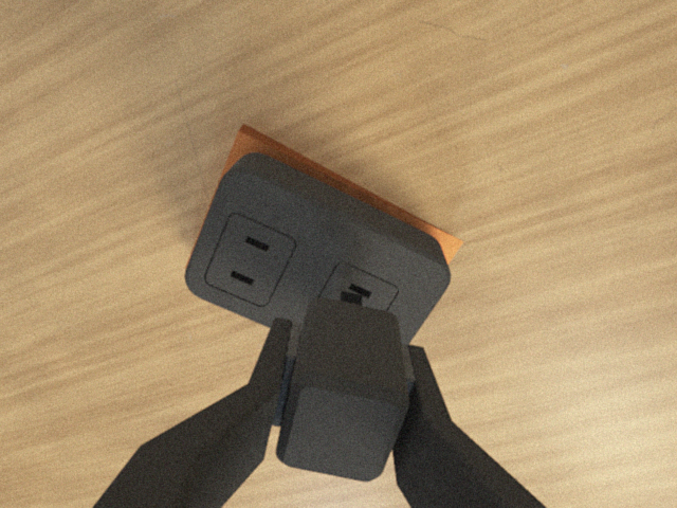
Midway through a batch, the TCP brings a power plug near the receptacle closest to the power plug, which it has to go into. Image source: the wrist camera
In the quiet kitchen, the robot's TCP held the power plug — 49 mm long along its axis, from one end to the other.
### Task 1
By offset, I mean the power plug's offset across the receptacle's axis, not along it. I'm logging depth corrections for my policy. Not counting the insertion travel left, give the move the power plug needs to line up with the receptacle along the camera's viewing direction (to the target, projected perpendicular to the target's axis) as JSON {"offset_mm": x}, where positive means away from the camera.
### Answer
{"offset_mm": 1.0}

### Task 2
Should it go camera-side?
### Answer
No.

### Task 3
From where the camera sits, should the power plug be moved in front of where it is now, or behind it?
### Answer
behind

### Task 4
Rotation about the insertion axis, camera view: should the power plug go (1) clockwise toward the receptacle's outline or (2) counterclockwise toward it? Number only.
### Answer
1

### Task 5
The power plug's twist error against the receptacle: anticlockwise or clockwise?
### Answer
The twist error is anticlockwise.

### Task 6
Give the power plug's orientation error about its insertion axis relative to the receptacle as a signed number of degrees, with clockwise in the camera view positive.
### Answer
-13°

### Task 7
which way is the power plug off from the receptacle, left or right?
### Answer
left

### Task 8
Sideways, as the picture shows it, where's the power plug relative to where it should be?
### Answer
Too far left

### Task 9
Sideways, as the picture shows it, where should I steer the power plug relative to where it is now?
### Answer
Further right
